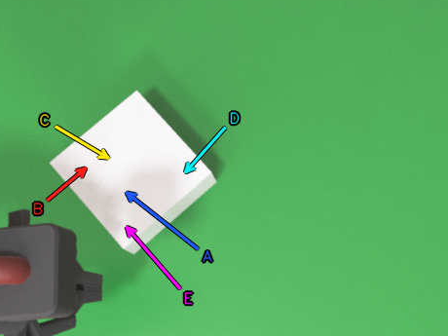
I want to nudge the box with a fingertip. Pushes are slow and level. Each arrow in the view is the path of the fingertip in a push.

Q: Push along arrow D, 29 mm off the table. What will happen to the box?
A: It slides, and turns clockwise by about 20° (seen from above).
